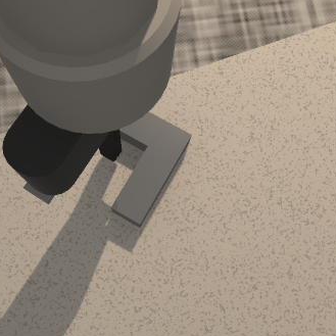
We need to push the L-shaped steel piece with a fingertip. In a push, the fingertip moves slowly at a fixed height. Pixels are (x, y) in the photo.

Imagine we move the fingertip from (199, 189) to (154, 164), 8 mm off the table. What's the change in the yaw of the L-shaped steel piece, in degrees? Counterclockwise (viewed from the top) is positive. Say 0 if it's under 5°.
0
